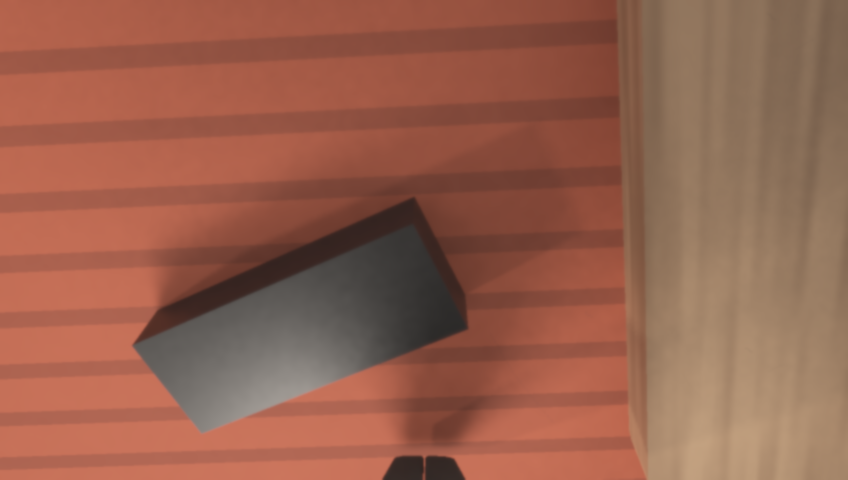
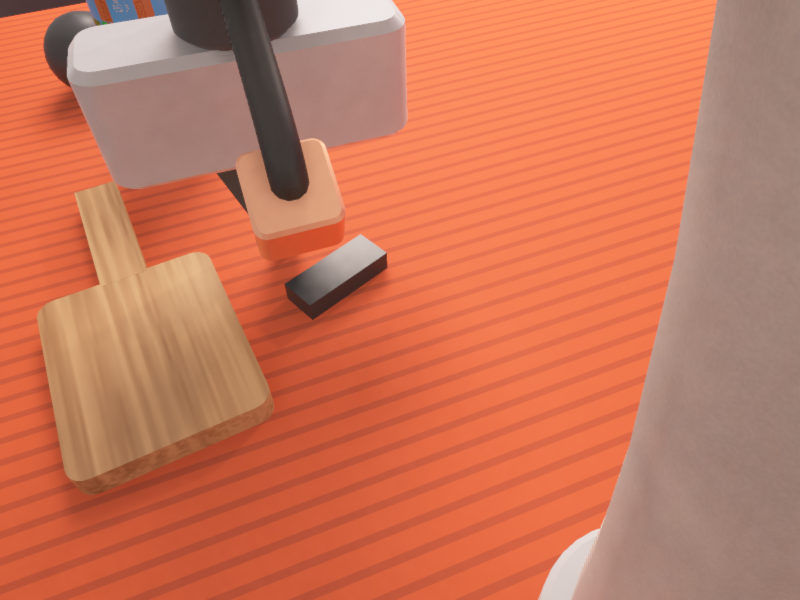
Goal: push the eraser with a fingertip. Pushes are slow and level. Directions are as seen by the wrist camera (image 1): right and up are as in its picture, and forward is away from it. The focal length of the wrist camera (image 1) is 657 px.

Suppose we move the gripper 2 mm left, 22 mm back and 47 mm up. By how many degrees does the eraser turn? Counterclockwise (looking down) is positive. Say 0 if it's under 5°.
35
